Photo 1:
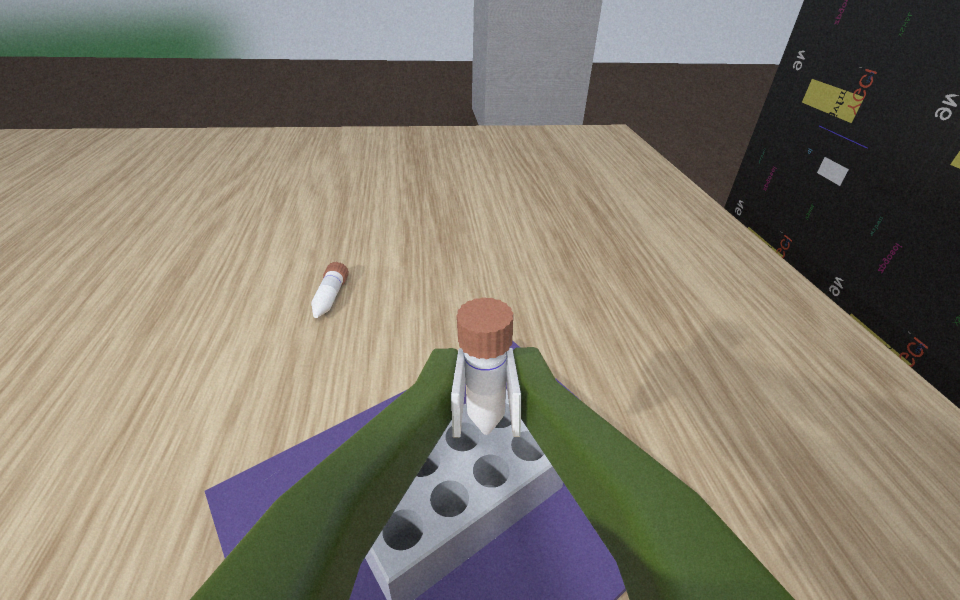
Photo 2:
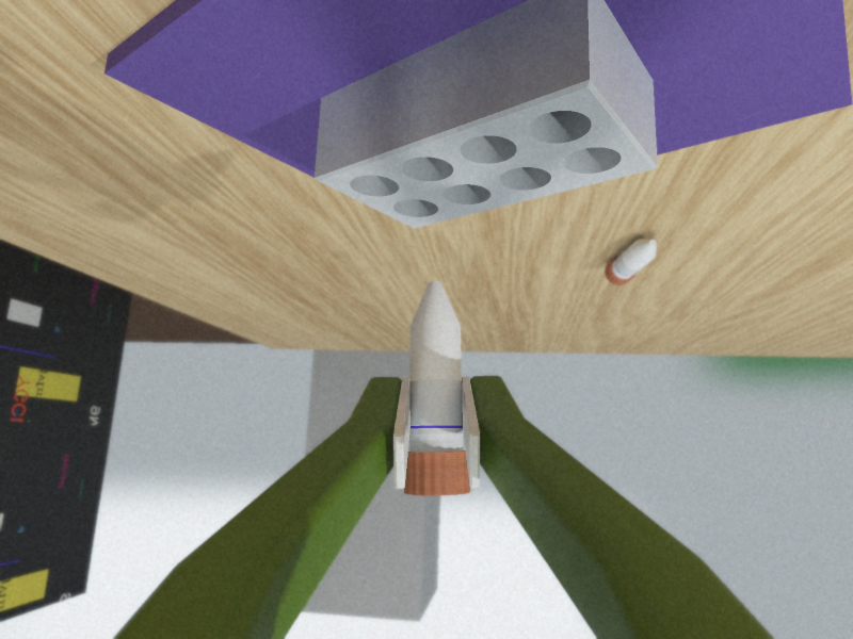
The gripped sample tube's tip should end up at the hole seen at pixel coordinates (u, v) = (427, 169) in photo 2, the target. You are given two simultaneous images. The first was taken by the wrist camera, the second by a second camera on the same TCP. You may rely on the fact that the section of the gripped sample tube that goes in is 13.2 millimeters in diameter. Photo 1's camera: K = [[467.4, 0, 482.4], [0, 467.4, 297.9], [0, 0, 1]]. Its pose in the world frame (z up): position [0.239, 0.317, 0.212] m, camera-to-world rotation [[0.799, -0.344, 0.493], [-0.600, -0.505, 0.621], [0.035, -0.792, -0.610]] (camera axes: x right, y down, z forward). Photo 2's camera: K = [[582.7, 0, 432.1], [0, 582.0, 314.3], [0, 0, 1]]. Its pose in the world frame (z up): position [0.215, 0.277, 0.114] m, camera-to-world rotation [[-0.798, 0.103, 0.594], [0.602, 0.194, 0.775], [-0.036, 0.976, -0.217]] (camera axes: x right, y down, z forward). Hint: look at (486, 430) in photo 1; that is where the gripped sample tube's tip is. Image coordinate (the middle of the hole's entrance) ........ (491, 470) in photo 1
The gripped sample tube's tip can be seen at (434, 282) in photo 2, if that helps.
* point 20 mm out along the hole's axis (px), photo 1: (493, 441)
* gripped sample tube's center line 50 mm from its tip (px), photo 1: (485, 324)
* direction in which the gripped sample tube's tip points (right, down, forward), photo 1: [0.01, 0.80, 0.60]
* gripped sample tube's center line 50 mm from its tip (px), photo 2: (437, 476)
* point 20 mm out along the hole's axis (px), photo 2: (424, 234)
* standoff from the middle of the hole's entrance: 36.2 mm
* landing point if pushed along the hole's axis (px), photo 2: (439, 158)
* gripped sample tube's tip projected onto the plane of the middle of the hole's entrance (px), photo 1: (483, 486)

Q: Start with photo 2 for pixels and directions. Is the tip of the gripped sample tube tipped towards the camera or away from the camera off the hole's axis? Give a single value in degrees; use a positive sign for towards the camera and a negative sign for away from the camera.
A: 0.5

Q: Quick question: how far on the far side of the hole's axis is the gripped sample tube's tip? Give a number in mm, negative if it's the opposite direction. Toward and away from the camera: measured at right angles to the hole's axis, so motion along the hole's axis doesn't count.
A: -7.1

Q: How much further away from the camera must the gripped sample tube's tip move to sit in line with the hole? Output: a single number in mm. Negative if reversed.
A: 7.1

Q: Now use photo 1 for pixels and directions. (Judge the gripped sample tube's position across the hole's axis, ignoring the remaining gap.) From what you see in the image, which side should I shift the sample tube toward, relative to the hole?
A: The right

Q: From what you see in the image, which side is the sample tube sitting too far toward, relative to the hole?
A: The left
